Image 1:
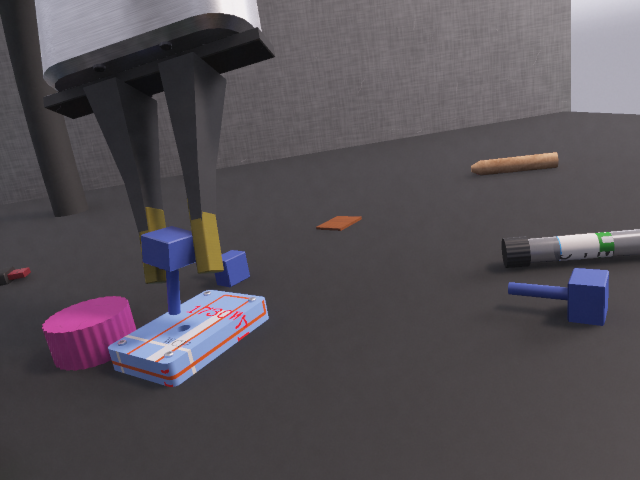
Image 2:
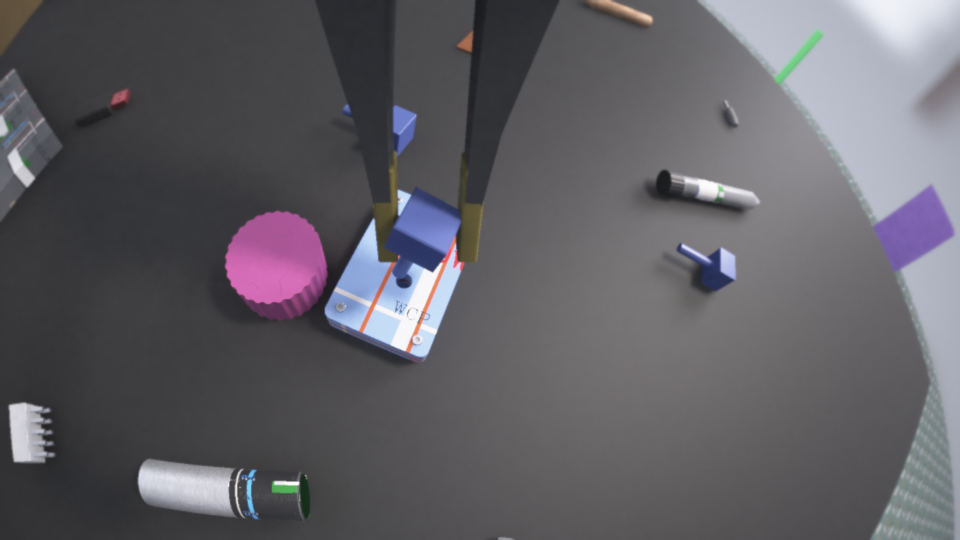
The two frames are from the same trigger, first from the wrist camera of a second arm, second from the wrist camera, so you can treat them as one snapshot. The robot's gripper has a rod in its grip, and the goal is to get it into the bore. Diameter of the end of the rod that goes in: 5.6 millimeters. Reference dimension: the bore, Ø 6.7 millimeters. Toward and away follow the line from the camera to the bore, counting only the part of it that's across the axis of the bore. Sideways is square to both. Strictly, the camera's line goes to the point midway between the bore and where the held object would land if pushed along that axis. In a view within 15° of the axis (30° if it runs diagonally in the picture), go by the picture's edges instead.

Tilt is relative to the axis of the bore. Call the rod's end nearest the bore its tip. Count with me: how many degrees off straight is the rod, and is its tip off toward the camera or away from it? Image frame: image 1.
6 degrees, away from the camera.
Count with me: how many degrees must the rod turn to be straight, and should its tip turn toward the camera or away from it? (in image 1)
6 degrees, toward the camera.
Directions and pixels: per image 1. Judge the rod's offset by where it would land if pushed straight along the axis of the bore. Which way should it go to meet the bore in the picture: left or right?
Right
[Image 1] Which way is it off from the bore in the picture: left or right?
Left
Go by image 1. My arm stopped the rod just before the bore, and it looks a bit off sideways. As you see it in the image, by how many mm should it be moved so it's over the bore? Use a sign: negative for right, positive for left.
-2.0 mm
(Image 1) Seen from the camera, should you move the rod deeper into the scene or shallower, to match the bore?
Shallower
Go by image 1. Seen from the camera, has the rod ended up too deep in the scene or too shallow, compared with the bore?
Too deep
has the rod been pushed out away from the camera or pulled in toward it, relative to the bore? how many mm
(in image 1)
pushed out away from the camera, 1.2 mm
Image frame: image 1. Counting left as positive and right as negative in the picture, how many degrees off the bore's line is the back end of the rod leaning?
-10°
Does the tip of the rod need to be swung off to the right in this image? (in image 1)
Yes.
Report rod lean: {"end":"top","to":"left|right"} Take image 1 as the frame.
{"end":"top","to":"right"}
